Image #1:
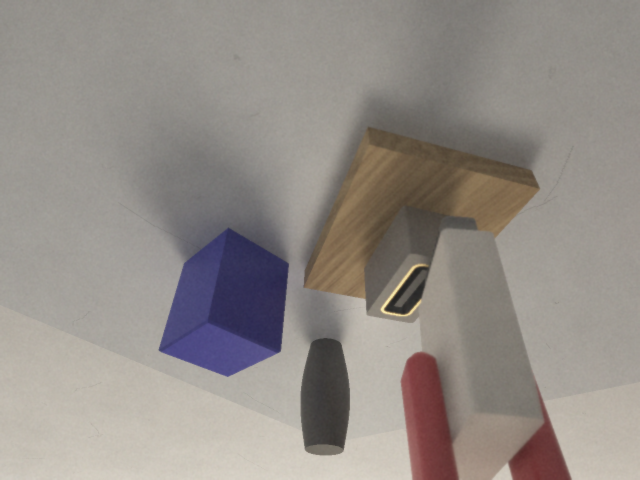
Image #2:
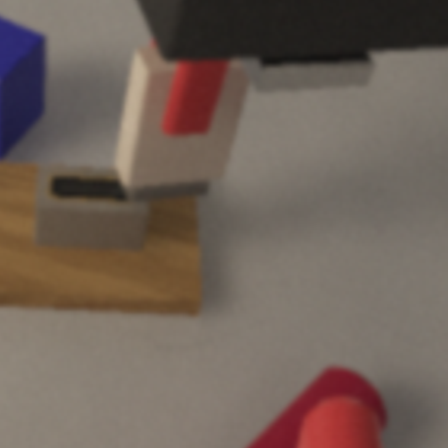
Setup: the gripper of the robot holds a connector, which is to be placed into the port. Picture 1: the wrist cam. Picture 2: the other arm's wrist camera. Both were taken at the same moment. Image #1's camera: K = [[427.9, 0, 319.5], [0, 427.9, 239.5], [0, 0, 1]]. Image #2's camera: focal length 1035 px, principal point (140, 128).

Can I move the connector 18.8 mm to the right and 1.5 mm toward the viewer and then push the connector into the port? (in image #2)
Not yet. That move goes the wrong way. Tilt the connector's back end 3° to the left and 5° toward the viewer, pivoting on its tip. Twist it 16° clockwise, as seen from its back end. Shift the connector 18.8 mm to the left and 1.5 mm toward the viewer. Then push it straight in.
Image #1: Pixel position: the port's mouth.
(411, 292)
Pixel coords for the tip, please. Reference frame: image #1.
(448, 252)
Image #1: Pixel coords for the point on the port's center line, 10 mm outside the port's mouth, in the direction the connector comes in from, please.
(416, 326)
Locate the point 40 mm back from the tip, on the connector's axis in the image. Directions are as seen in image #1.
(478, 431)
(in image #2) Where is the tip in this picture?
(165, 189)
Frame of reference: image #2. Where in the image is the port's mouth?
(92, 188)
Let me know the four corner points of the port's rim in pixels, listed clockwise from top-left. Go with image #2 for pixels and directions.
(50, 175), (135, 180), (135, 202), (49, 197)
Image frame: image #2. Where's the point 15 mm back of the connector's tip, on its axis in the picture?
(175, 146)
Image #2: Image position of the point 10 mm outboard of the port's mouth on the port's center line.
(95, 162)
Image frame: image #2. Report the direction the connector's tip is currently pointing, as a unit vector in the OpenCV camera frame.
[-0.15, 0.76, 0.63]
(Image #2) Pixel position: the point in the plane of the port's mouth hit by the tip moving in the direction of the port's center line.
(165, 192)
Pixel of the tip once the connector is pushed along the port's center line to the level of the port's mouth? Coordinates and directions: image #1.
(447, 248)
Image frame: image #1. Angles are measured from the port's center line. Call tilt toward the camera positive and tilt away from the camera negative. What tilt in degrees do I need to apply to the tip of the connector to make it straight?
+6°
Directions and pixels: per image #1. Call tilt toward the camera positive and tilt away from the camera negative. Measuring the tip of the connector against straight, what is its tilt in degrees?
-6°
